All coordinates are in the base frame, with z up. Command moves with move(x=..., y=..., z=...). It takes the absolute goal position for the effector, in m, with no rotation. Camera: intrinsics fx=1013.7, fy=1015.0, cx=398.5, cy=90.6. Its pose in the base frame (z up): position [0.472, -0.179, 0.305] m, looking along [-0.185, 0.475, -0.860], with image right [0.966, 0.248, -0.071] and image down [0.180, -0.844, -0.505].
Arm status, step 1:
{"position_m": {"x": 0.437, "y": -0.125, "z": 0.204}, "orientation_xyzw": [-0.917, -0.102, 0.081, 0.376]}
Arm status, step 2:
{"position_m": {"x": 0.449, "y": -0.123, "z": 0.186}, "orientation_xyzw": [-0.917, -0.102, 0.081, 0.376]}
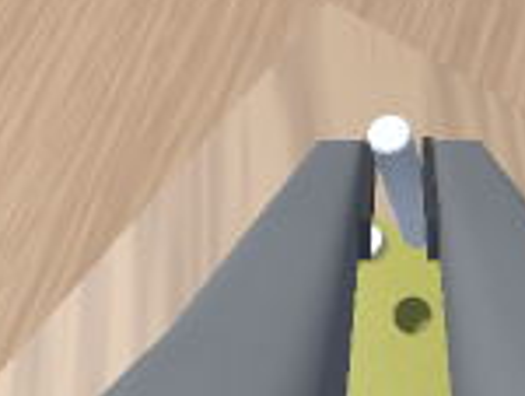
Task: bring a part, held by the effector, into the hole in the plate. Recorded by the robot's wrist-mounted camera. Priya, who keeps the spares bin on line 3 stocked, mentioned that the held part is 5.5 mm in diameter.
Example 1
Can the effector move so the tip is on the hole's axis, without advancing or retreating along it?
move(x=0.446, y=-0.125, z=0.186)

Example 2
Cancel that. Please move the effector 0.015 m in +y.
move(x=0.449, y=-0.108, z=0.186)

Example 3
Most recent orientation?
[-0.917, -0.102, 0.081, 0.376]
